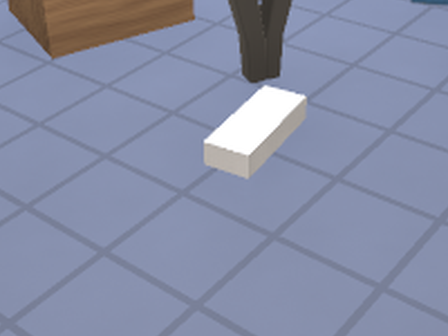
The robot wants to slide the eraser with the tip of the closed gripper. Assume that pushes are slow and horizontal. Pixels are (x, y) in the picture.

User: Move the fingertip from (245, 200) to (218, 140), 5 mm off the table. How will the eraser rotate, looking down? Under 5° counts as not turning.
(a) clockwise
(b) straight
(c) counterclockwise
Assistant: a

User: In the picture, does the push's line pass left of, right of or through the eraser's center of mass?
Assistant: Left of it

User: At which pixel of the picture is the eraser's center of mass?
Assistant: (257, 129)

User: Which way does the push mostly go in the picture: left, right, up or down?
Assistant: up
